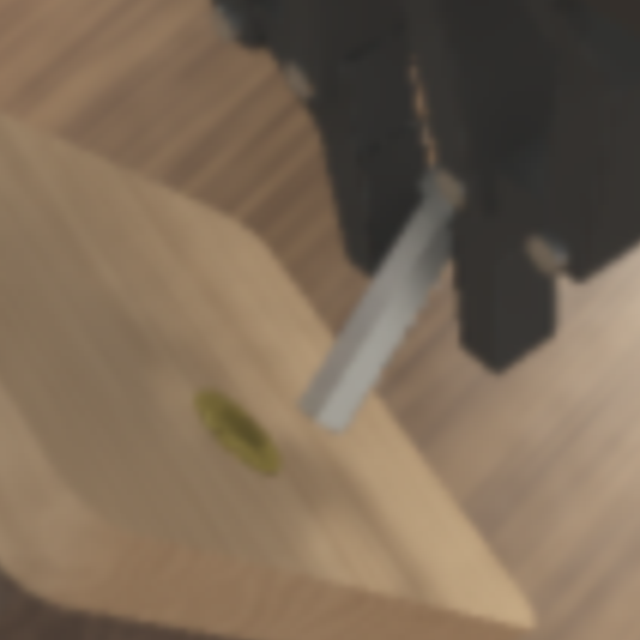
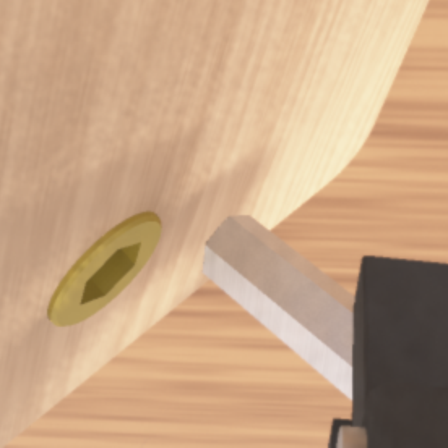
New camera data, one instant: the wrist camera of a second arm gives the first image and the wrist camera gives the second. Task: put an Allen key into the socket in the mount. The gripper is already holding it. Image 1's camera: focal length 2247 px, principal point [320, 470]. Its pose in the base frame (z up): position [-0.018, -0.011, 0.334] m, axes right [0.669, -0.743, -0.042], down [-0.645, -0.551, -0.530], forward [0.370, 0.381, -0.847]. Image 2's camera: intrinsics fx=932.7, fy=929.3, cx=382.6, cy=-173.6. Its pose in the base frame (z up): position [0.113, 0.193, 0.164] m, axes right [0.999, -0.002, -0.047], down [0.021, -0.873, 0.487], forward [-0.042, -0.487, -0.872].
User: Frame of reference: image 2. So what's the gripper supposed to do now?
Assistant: Tilt the Allen key's tail end 5 deg to the left and 12 deg away from the viewer, pivoting on its leading end. Roll it 2 deg anticlockwise, as seen from its tail end. Move the Allen key 10.3 mm to the left and 5.9 mm toward the viewer. Then guide it straight in.

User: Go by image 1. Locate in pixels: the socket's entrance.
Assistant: [241, 427]

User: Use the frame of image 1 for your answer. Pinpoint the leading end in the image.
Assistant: [319, 420]

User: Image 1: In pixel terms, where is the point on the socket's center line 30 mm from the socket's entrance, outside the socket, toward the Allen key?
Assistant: [409, 256]

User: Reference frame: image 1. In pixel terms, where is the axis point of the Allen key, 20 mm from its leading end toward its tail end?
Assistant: [403, 286]

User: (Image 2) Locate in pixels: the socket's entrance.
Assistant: [111, 273]

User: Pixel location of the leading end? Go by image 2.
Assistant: [223, 240]

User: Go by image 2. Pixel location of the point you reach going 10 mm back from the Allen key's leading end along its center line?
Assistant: [287, 292]

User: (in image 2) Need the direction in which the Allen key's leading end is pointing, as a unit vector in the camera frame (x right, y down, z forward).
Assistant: [-0.78, -0.32, 0.54]

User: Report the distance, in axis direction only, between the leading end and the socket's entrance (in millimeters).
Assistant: 4.7

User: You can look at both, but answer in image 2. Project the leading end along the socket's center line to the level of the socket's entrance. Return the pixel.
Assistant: [195, 211]

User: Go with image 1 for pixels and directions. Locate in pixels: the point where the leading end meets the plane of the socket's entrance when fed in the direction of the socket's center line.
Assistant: [294, 445]
